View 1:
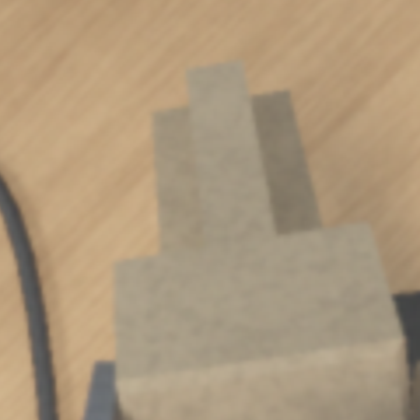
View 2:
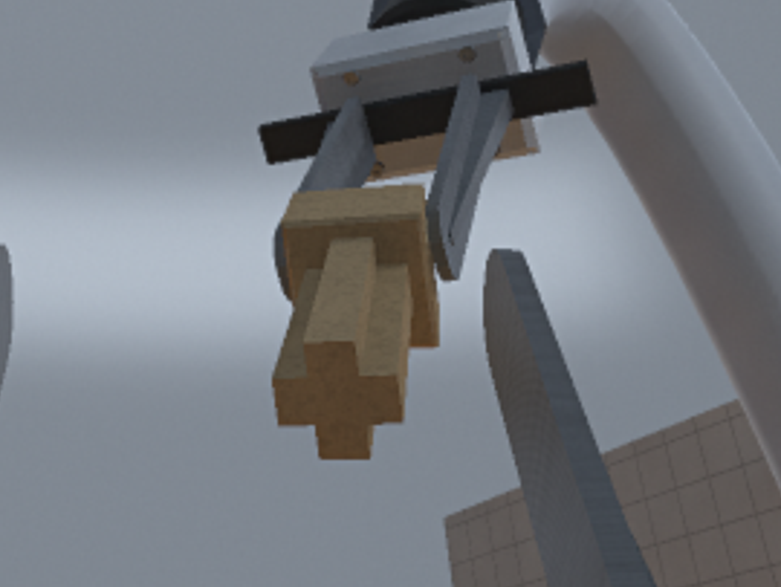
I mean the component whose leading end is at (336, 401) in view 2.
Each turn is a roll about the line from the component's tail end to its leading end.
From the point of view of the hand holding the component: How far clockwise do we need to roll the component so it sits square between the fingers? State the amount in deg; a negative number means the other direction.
7

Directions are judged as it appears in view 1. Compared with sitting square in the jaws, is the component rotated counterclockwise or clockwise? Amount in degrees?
7 degrees counterclockwise

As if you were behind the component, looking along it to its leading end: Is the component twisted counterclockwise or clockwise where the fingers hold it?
Counterclockwise

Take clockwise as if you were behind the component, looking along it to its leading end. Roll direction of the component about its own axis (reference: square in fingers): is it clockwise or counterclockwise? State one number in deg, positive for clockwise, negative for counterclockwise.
-7
